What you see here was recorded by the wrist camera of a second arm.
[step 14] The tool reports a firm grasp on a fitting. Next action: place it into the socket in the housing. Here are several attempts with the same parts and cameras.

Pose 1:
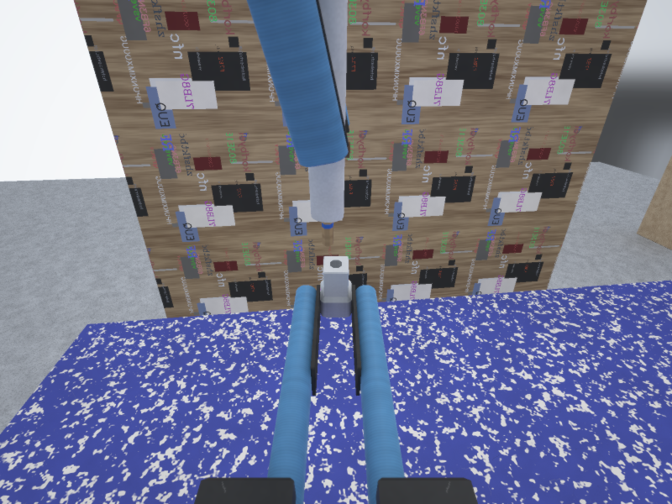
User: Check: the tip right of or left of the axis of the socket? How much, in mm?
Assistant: Left, 2.7 mm
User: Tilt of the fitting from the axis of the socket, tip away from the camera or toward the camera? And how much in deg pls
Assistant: 0°
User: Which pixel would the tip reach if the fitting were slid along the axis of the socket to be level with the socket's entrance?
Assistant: (328, 261)

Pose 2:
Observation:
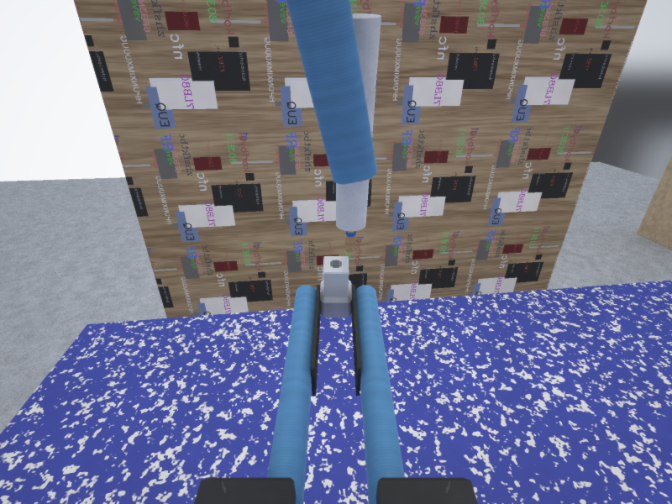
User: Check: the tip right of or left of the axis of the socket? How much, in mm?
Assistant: Right, 4.9 mm
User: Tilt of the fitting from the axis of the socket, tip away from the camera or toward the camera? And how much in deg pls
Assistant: 0°
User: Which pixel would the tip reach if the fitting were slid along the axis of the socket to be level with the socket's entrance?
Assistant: (350, 249)

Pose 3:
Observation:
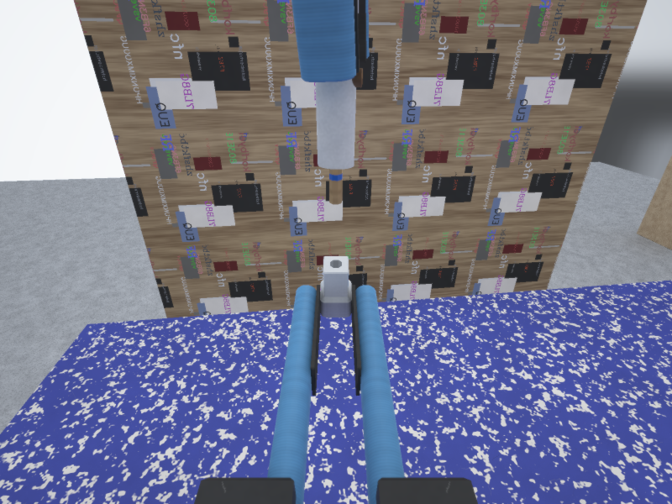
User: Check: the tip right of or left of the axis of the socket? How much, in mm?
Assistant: 0.0 mm
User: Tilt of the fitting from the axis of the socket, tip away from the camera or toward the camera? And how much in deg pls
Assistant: Toward, 9°
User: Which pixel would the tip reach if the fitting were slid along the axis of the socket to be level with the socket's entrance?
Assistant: (335, 263)

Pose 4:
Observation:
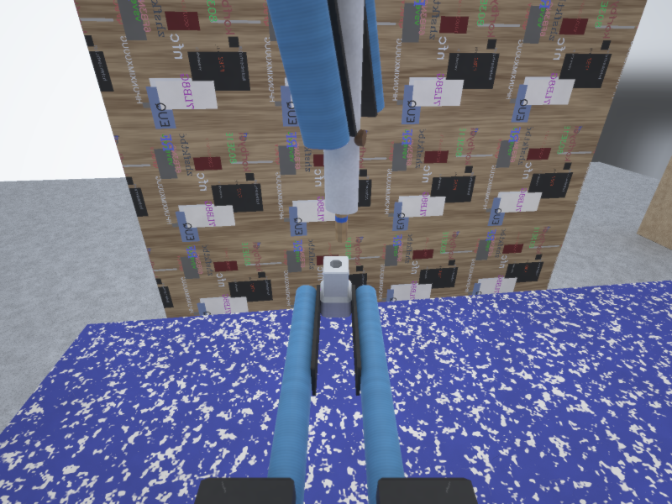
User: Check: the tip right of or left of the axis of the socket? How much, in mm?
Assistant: Right, 1.8 mm
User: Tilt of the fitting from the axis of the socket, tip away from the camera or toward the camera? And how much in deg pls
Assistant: Toward, 7°
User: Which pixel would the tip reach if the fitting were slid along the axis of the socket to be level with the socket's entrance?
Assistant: (341, 264)

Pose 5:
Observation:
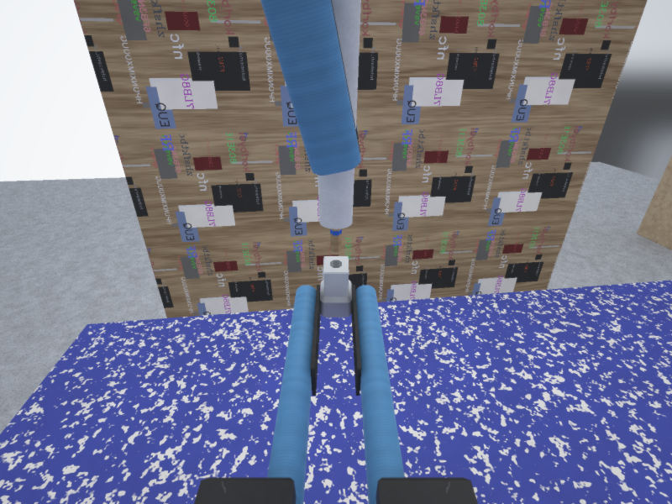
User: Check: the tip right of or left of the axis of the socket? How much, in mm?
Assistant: 0.0 mm
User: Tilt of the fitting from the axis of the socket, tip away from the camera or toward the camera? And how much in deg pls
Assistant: 0°
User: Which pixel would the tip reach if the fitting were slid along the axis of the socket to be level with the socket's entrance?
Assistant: (335, 263)

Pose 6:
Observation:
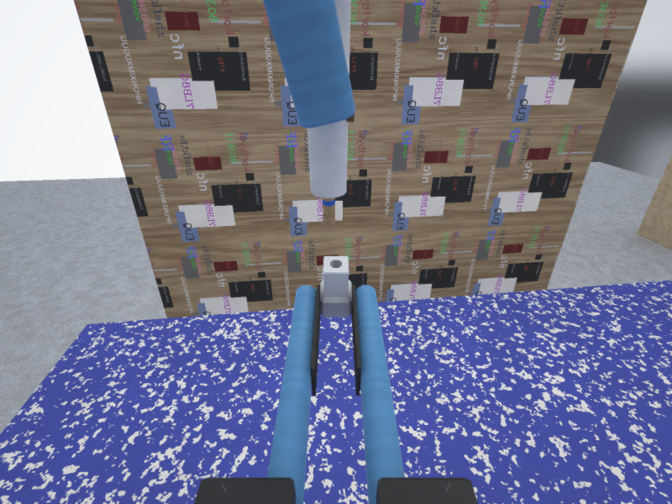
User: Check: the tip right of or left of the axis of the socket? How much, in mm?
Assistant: Left, 2.1 mm
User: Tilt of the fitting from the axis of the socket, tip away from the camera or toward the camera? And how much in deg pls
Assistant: 0°
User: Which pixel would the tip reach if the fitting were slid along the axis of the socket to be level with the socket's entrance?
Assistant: (329, 266)

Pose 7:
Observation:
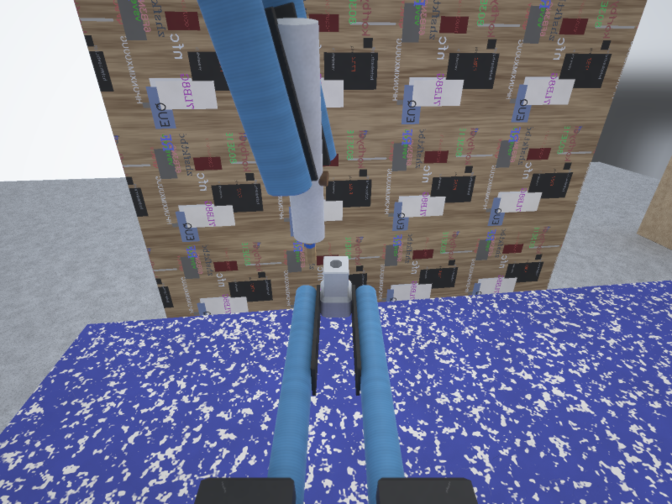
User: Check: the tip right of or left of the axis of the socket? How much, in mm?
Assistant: Left, 8.7 mm
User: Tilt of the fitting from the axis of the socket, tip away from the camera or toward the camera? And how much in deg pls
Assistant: Away, 2°
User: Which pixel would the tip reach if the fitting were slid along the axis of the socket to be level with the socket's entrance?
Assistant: (311, 260)

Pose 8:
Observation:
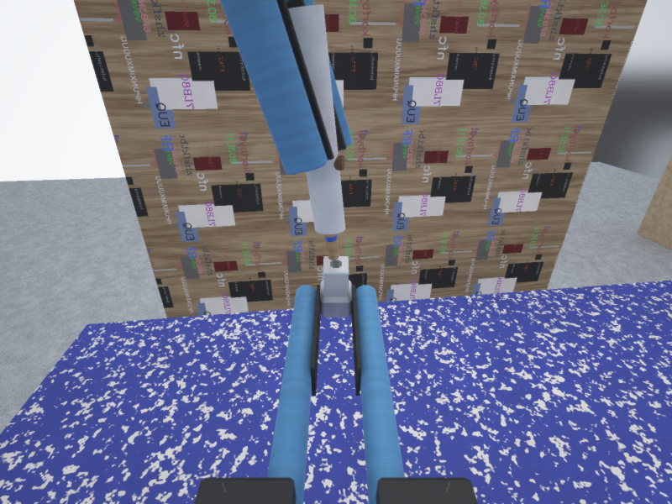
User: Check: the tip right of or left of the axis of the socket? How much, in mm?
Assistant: Left, 0.8 mm
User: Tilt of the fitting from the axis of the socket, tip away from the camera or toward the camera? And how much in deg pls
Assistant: Toward, 9°
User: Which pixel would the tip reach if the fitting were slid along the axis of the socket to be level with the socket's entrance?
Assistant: (333, 262)
